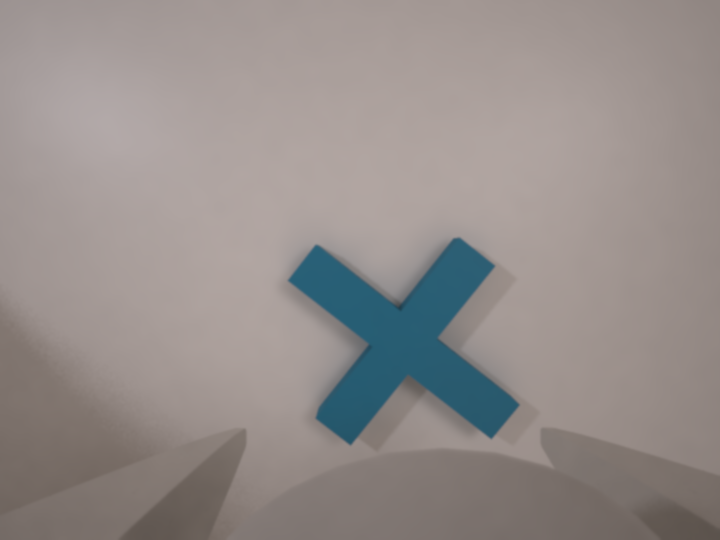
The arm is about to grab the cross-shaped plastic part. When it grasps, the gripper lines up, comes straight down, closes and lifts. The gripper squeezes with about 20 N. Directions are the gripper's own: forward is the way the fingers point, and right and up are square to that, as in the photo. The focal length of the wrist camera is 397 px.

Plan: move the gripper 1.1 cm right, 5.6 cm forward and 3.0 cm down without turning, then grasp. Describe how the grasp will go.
A finger catches its edge, and pushes it aside.
